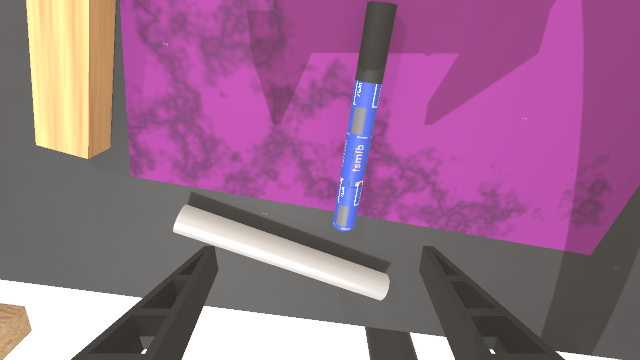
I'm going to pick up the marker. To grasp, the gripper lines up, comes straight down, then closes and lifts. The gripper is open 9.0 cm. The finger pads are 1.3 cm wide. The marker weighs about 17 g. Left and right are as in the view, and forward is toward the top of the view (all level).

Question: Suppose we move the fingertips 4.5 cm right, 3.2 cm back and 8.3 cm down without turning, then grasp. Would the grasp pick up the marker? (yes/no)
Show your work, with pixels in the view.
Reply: Open fingertips: (318, 219) and (442, 219)
Their height above the table: 0.5 cm
Way in: clear.
The fingers overlap it by 1.1 cm from their tips.
Width at the pads: 1.6 cm
Once gripped, the pads press on it head-on.
Weight: about 17 g
Center of mass: (360, 130), 6.8 cm horizontally from the middle of where it's gripped
The pads can hold that.
Answer: yes

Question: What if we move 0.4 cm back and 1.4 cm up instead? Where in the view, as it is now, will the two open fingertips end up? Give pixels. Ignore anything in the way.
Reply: (207, 287) and (429, 287)

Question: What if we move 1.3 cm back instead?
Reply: (220, 281) and (417, 281)

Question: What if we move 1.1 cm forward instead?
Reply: (213, 238) and (424, 238)

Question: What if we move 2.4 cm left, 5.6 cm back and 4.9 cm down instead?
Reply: (213, 278) and (350, 278)

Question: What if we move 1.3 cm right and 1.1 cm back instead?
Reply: (247, 277) and (445, 277)

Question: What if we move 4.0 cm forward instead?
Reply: (201, 174) and (435, 174)

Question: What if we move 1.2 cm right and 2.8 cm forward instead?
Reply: (235, 202) and (459, 202)

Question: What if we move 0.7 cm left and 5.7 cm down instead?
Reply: (233, 197) and (381, 197)
